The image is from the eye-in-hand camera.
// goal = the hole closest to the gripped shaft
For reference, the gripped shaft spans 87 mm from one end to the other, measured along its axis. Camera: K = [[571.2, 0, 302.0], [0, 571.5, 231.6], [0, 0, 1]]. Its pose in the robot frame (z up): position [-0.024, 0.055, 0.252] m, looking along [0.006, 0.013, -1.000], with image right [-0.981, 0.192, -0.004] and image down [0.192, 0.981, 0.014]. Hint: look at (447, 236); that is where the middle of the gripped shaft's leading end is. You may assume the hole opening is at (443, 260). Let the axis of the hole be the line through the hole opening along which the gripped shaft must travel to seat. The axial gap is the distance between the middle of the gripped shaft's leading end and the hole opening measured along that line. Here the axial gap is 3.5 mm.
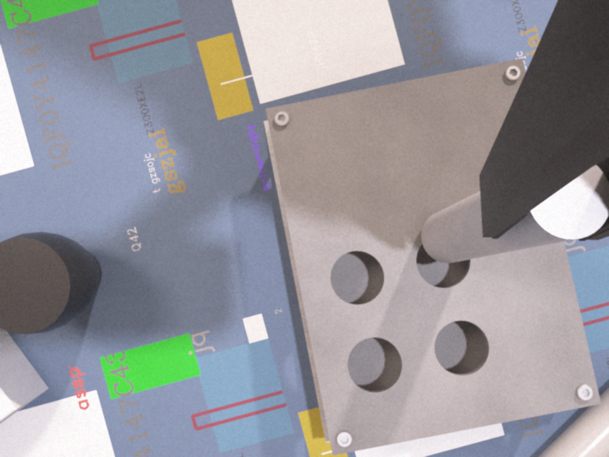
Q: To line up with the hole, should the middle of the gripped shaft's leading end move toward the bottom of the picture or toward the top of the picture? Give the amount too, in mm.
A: 9.1 mm down
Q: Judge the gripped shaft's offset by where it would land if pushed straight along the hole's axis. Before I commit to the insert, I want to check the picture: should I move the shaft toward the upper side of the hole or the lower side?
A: Move it toward the lower side in the picture.
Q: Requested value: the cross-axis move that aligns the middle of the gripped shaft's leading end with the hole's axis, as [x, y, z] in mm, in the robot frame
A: [2.5, 8.7, 0.7]
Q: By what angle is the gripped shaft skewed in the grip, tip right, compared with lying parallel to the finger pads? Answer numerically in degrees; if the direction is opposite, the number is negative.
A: -5
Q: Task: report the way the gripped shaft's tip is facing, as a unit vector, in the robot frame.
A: [0.09, 0.11, -0.99]
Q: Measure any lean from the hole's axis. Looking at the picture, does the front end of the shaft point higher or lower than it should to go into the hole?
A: lower
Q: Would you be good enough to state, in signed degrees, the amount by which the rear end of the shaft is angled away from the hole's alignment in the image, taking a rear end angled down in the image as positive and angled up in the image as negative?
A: -3°
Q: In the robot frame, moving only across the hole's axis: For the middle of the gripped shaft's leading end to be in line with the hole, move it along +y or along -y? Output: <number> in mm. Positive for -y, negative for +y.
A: -8.7
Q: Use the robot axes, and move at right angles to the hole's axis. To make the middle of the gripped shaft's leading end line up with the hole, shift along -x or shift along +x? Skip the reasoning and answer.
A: +x
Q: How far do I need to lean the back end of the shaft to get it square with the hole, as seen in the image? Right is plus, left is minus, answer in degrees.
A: -5°
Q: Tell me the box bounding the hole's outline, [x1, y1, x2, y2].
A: [416, 234, 470, 287]
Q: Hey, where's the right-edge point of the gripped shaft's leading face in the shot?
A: (472, 237)
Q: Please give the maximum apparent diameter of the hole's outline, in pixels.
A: 54
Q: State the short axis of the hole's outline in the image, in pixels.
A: 53
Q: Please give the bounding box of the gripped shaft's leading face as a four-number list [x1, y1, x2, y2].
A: [421, 211, 472, 262]
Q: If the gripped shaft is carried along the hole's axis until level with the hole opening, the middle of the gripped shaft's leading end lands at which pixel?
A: (444, 237)
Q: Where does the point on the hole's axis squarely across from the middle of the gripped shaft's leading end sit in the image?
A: (445, 260)
